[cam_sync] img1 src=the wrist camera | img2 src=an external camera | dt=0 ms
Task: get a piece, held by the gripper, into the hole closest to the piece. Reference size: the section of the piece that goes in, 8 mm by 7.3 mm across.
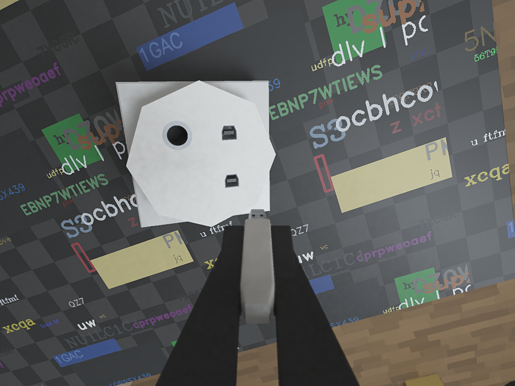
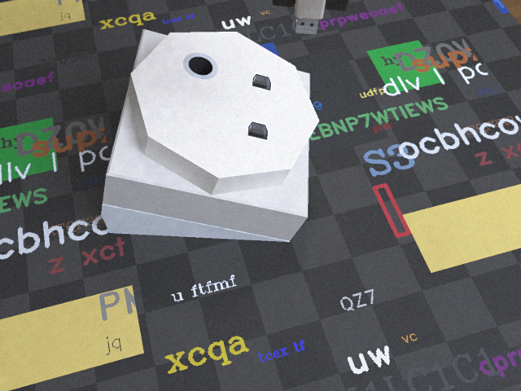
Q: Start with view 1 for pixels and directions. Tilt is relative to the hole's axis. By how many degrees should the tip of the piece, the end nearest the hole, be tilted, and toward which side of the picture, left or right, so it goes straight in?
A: 15.2° to the left
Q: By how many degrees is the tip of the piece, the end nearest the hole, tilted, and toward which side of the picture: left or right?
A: 15.2° to the right
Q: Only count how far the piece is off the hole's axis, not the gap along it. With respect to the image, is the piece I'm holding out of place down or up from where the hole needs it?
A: up
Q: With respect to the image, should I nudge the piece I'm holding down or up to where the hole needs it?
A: down
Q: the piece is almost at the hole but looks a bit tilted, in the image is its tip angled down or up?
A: its tip is angled up.
